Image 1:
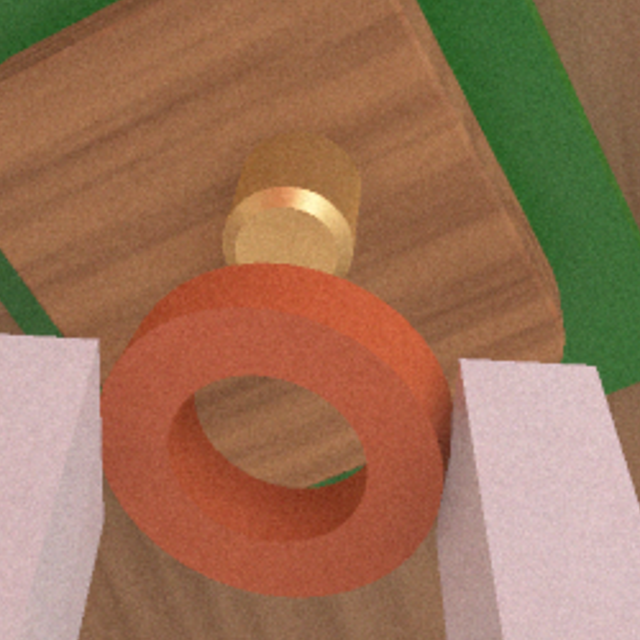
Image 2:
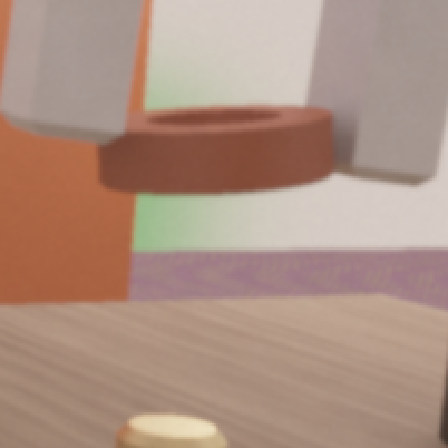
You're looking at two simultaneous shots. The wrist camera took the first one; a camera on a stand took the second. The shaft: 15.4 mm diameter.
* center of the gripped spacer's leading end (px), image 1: [288, 410]
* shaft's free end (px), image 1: [286, 253]
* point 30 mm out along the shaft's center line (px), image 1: [255, 398]
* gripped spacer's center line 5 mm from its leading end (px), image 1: [275, 441]
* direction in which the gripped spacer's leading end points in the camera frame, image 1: [0.17, -0.51, 0.84]
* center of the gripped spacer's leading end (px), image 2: [215, 178]
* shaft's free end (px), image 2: [172, 425]
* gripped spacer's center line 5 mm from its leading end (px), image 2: [214, 140]
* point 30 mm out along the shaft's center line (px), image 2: [192, 209]
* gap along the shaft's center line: 34.1 mm
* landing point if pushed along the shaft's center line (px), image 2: [193, 422]
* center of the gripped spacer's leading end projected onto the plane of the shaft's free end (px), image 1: [317, 242]
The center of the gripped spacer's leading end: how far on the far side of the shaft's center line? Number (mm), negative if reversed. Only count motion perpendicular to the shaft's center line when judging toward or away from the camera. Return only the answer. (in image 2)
2.8
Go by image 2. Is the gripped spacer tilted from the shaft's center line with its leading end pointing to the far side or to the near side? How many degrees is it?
far side, 3°
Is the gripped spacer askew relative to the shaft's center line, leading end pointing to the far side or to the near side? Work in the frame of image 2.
far side
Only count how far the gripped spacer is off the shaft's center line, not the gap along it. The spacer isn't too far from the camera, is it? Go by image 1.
No, it isn't.
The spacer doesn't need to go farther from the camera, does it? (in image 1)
Yes, it does.
